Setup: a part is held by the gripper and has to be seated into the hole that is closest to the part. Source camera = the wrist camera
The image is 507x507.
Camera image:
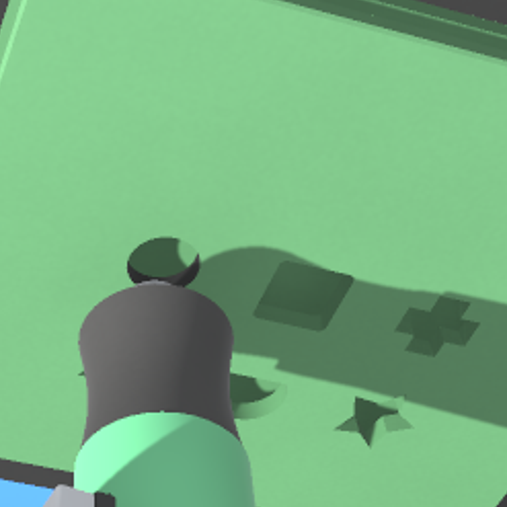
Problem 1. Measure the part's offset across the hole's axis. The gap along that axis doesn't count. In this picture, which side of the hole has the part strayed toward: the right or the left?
It has strayed toward the left.
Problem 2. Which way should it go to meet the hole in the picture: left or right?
Right
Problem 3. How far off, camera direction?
1 mm too far from the camera.
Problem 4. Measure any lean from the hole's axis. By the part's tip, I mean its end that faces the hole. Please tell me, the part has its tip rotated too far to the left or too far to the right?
Too far to the right.
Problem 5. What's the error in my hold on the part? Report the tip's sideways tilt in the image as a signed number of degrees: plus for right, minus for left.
2°
